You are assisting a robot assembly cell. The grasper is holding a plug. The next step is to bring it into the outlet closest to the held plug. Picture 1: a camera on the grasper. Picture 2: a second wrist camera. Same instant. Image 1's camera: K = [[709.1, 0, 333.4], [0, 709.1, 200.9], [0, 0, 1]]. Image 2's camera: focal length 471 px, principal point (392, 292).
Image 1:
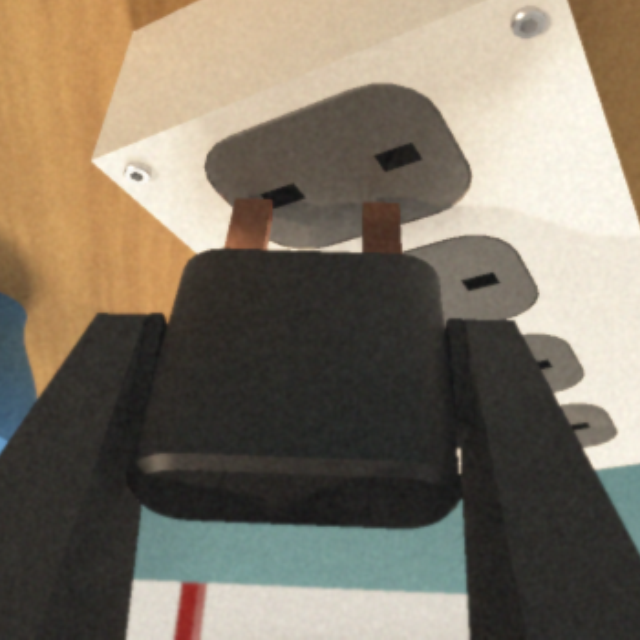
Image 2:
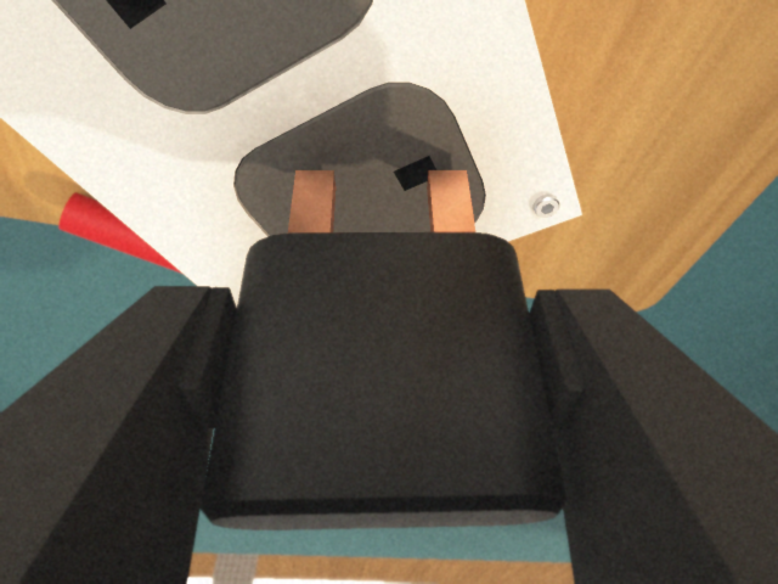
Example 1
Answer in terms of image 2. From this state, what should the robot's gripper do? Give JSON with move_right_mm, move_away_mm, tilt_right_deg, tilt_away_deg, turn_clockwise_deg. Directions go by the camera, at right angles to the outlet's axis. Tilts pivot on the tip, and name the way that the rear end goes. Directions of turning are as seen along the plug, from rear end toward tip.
{"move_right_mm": -3.4, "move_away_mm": 5.9, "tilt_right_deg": -2, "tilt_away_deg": -10, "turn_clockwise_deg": -28}
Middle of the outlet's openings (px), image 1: (338, 177)
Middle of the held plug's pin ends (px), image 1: (317, 207)
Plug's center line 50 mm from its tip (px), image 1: (294, 477)
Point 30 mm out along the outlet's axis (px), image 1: (335, 334)
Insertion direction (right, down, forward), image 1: [0.02, -0.77, 0.64]
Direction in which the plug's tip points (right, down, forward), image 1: [0.04, -0.64, 0.77]
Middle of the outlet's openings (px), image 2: (361, 197)
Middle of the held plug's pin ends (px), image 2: (381, 177)
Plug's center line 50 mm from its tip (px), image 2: (385, 492)
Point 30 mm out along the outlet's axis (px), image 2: (353, 326)
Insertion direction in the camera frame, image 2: [-0.01, -0.73, 0.68]
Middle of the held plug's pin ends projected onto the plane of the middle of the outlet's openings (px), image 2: (381, 170)
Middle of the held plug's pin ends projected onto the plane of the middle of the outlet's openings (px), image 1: (317, 198)
